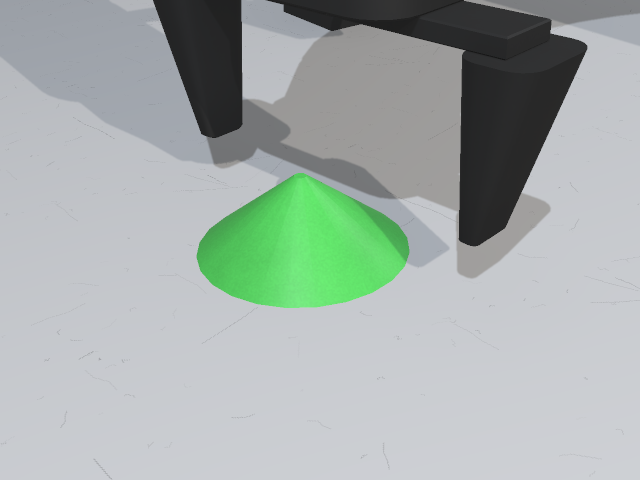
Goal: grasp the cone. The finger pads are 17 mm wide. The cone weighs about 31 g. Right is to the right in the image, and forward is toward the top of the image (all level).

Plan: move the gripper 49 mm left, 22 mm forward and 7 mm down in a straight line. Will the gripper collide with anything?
Yes
